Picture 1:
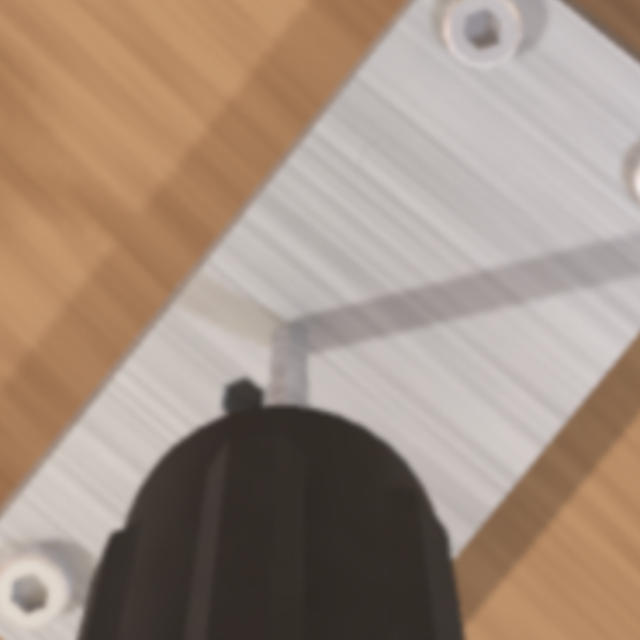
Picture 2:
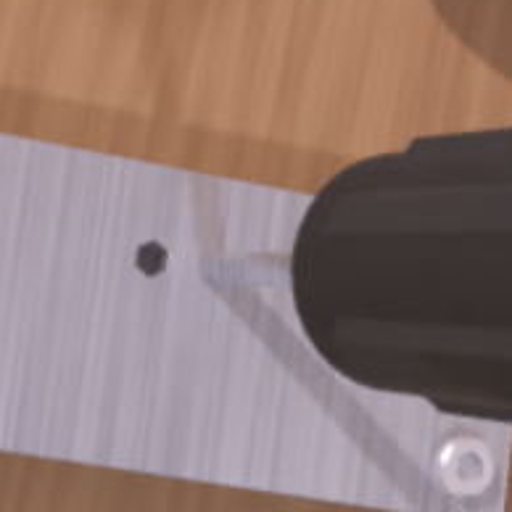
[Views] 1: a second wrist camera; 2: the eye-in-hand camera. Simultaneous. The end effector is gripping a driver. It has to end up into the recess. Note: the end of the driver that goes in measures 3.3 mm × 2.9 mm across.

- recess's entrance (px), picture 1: (243, 401)
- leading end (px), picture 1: (290, 340)
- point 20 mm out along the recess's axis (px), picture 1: (208, 511)
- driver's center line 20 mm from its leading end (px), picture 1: (286, 443)
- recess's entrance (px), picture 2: (153, 258)
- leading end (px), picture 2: (214, 267)
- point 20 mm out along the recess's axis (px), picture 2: (227, 242)
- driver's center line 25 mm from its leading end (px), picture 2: (327, 270)
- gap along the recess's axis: 0 mm
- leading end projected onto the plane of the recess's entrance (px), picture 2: (213, 268)
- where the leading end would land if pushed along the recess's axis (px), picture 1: (290, 339)

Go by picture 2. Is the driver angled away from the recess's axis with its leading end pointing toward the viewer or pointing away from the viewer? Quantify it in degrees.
1° toward

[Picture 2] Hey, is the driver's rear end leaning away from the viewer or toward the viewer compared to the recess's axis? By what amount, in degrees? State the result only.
1° away

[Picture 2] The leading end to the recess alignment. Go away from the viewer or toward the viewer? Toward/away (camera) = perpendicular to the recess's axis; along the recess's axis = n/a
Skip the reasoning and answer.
toward

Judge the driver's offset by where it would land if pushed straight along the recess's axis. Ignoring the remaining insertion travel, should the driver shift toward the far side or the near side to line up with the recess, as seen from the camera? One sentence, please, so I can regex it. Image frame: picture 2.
It should shift toward the near side.

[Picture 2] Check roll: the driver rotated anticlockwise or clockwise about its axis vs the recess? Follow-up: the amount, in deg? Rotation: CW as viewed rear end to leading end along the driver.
9° anticlockwise

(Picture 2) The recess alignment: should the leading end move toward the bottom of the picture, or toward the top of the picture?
up

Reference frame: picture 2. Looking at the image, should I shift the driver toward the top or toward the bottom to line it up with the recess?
Shift it toward the top of the image.
